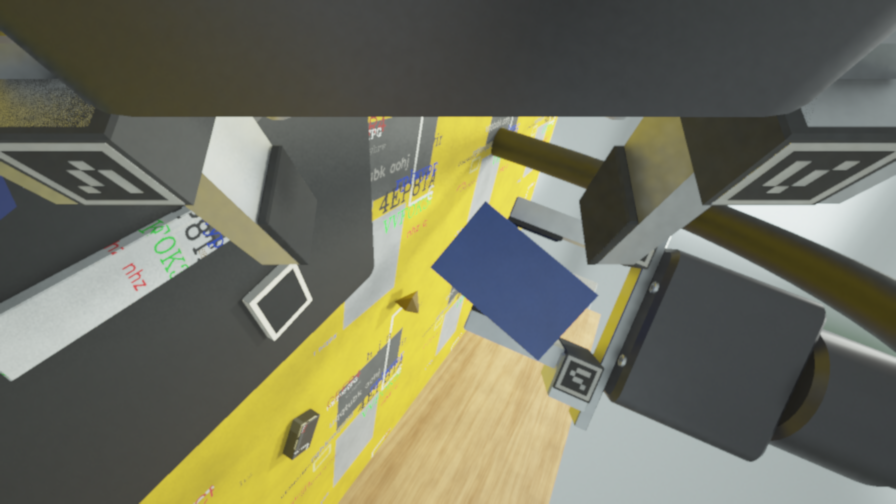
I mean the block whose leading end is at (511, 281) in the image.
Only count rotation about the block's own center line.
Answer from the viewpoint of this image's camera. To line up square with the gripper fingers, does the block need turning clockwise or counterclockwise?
counterclockwise
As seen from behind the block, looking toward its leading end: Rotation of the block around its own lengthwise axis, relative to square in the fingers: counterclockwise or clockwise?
counterclockwise
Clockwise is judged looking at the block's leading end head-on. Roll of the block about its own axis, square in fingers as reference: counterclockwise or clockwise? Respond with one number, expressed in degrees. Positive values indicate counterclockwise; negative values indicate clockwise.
-18
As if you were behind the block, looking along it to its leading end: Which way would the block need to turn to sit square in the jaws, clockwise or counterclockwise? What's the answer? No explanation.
clockwise
